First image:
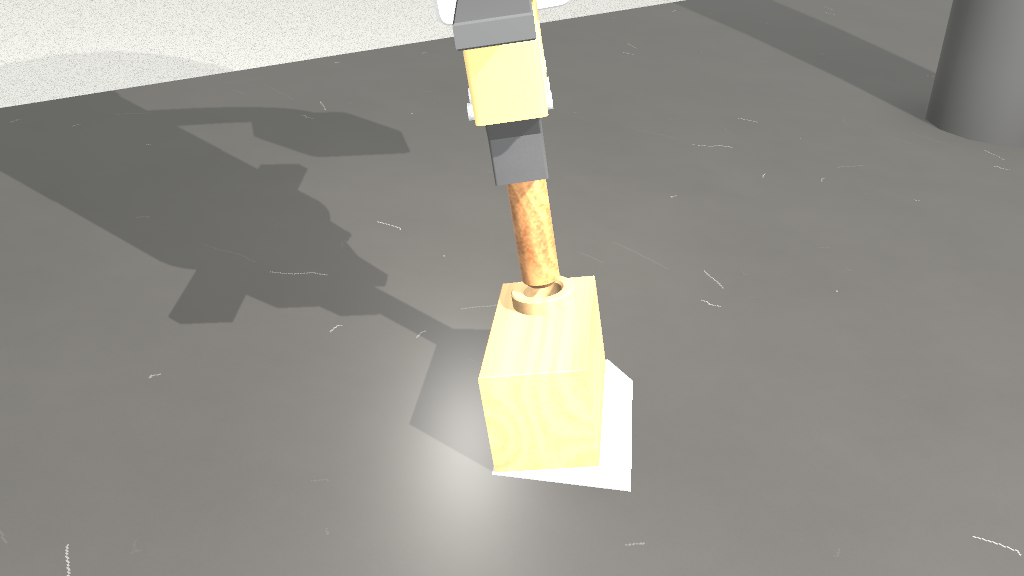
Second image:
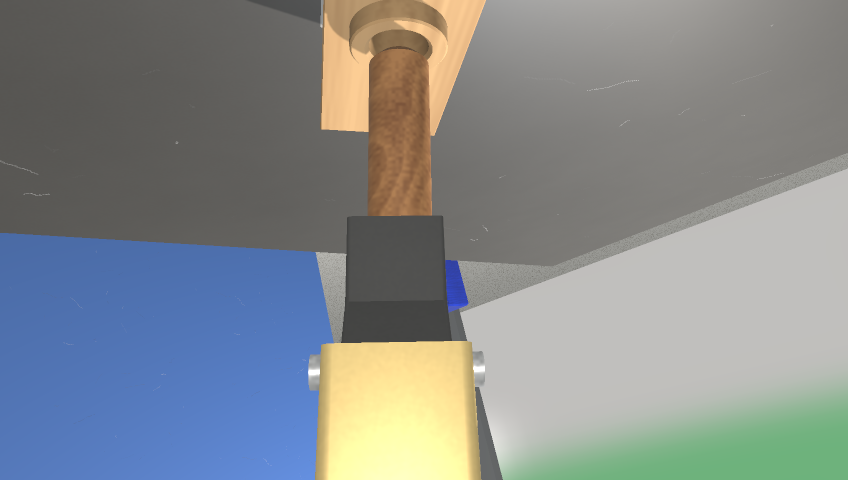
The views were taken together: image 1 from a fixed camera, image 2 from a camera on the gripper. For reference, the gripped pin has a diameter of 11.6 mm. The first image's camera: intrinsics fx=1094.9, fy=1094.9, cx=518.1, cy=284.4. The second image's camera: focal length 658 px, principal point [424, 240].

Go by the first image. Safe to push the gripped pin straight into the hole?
Yes. It's lined up and straight, so slide it straight in.

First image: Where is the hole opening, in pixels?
[542, 288]

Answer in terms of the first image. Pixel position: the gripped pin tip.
[541, 282]

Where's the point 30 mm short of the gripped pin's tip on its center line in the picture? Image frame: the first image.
[527, 190]

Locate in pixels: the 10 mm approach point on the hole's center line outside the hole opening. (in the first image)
[537, 258]

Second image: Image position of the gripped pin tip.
[398, 58]

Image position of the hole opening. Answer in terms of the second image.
[398, 50]

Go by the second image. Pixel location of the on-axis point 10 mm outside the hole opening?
[399, 95]

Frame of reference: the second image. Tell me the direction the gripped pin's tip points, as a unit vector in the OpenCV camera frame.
[-0.02, -0.95, 0.31]

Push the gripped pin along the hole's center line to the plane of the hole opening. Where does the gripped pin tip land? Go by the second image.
[398, 50]

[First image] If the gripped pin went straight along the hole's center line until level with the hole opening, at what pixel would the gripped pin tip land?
[542, 288]
